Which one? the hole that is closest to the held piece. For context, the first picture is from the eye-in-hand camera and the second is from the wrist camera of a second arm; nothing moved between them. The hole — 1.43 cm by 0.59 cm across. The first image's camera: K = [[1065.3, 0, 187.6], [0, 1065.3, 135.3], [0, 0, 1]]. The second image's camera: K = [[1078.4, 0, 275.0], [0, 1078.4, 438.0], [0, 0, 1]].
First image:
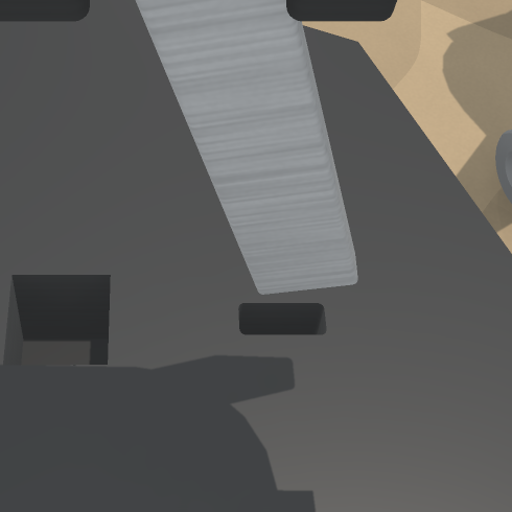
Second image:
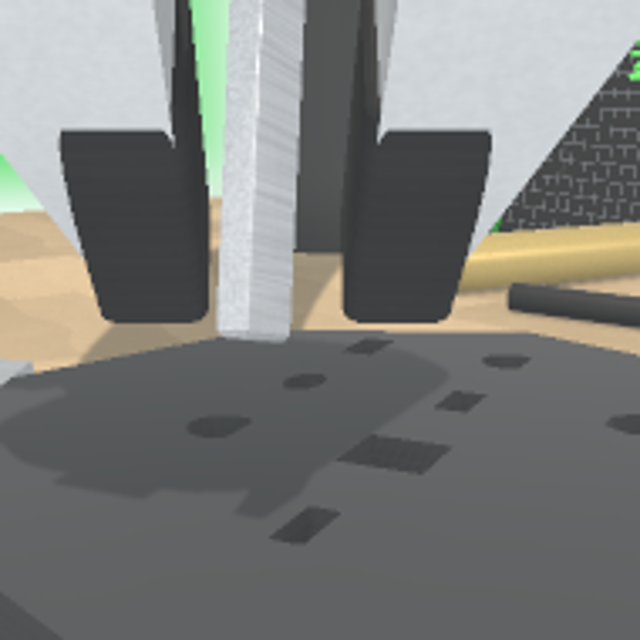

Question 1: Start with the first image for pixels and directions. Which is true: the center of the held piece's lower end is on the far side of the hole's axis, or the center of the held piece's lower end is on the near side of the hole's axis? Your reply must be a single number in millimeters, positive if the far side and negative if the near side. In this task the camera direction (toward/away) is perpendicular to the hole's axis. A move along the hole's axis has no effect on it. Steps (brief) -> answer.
The first image: bottom at (307, 274), hole at (282, 318)
The second image: bottom at (253, 339), hole at (306, 524)
Let g be the gap along the axis, d the offset away from the first image's camera, and s the offset to the right in the first image
s ≈ 2.2 mm
In the first image it looks 6.7 mm out along the axis: 0.5 g + 0.87 d - 0.01 s = 6.7
In the second image it looks 27.5 mm out along the axis: 0.92 g - 0.26 d - 0.29 s = 27.5
Solving: g = 28.2 mm, d = -8.5 mm
Final answer: -8.5
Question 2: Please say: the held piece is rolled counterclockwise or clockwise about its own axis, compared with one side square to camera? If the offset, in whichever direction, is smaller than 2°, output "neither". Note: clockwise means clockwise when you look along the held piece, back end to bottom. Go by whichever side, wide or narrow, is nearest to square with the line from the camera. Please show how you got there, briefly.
Across its bottom, its midline runs from (264, 279) to (350, 269)
Square to the camera, that would run from (265, 287) to (349, 261)
So it's rolled about 12° clockwise
Final answer: clockwise
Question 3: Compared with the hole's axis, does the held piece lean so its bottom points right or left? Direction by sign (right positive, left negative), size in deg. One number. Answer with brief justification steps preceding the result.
Bottom at (307, 274)
50 mm back along its center line: (237, 59)
If it were straight, that would be at (367, 19)
The difference has a component of 116.5 px left
At about 9.86 px/mm, that's 116.5 / 9.86 = 11.8 mm
Its back end leans asin(11.8 / 50) = 14° that way, so its bottom points right
Final answer: +14
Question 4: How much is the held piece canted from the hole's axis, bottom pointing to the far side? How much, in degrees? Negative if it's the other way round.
+9
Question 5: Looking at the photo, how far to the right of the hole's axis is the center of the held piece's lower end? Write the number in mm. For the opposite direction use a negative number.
+2.2
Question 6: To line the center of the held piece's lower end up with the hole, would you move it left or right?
left
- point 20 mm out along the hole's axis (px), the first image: (296, 253)
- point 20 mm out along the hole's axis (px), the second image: (305, 400)
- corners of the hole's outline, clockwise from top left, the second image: (267, 538), (309, 505), (342, 512), (302, 545)
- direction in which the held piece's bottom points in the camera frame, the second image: [-0.04, 1.00, 0.05]
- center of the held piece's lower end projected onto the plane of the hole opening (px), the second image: (257, 515)
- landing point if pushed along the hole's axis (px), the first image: (285, 367)
